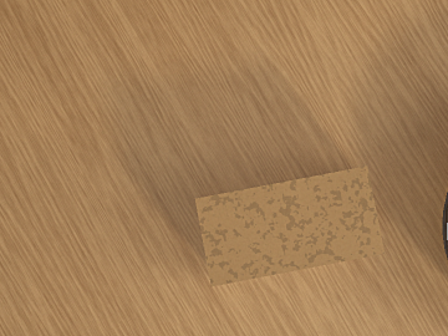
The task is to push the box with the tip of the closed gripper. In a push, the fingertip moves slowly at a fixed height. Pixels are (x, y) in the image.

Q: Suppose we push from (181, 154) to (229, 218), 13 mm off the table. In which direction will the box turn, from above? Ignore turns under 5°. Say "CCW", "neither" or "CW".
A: CCW
